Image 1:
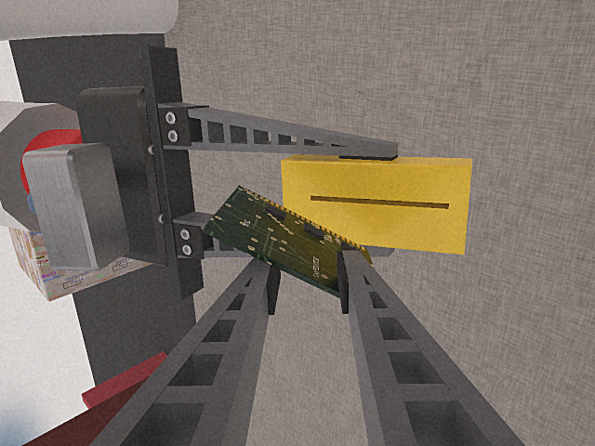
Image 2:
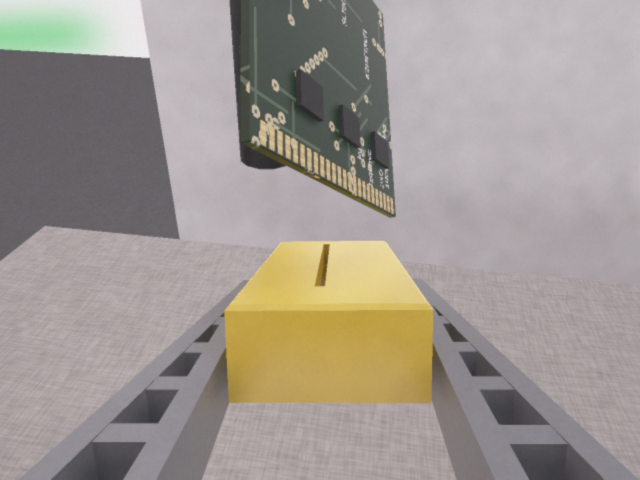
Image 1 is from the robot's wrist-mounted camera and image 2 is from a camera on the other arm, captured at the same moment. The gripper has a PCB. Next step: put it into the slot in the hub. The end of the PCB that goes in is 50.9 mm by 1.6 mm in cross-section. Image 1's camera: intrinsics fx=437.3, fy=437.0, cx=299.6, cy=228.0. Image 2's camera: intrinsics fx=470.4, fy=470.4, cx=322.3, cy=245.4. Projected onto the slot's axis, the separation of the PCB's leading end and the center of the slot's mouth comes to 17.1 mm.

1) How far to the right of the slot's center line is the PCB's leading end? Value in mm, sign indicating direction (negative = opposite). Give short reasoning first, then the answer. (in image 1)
Leading end at (303, 219), slot at (375, 201)
Gap along the axis ≈ 17.1 mm
Pushed straight in, it lands at (318, 206)
Its miss has a component of 56.7 px to the left
Scale that way ≈ 2.57 px/mm
Offset = 56.7 / 2.57 = 22.1 mm
Answer: -22.1
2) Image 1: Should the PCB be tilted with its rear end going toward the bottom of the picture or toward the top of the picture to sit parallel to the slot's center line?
Down
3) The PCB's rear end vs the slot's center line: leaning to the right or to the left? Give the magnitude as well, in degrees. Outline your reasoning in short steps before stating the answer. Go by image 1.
Leading end at (303, 219)
50 mm back along its center line: (299, 273)
If it were straight, that would be at (233, 275)
The difference has a component of 62.1 px to the right
At about 3.68 px/mm, that's 62.1 / 3.68 = 16.9 mm
Its rear end leans asin(16.9 / 50) = 20° that way, so its leading end points to the left
Answer: Right, 20°
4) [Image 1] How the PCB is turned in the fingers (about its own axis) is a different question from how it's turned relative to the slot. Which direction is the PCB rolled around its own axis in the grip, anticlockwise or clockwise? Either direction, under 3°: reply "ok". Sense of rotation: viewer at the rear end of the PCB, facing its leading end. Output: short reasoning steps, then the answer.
Across its leading end, its midline runs from (239, 187) to (364, 249)
Square in the fingers, that would run from (233, 220) to (373, 217)
So it's rolled about 29° clockwise
Answer: Clockwise
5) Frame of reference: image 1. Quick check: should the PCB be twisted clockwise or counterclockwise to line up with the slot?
counterclockwise
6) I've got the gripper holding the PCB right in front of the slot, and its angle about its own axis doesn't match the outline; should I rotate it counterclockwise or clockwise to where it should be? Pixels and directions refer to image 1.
Rotate it 29° counterclockwise.
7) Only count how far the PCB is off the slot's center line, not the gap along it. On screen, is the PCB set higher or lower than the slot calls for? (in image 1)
lower
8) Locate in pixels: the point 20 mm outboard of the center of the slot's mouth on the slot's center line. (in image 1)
(363, 217)
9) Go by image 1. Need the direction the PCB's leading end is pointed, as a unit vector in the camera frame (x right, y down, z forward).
[0.03, -0.29, 0.96]
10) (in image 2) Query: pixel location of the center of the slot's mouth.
(324, 260)
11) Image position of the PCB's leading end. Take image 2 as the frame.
(337, 189)
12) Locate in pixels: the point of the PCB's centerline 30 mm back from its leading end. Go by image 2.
(331, 40)
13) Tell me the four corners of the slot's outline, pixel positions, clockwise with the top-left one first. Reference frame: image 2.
(323, 244), (330, 244), (325, 286), (314, 286)
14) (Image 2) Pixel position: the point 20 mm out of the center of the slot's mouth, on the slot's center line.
(322, 173)
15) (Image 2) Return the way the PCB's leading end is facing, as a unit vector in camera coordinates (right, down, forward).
[0.03, 0.98, -0.19]
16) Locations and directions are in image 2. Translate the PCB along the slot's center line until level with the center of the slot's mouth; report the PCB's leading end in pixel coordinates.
(338, 282)
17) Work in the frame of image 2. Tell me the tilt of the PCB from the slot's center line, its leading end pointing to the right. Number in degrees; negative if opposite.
1
